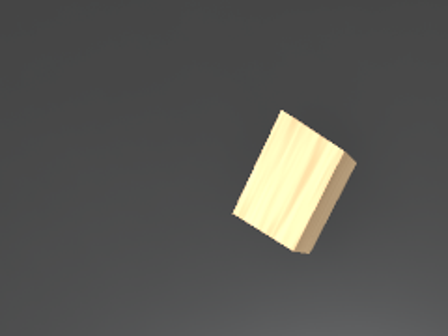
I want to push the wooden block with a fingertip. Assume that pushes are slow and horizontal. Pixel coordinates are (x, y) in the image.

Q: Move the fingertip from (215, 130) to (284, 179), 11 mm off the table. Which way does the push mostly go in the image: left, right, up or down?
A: right

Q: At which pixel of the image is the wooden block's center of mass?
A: (296, 187)

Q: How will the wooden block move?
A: It slides along with almost no turn.
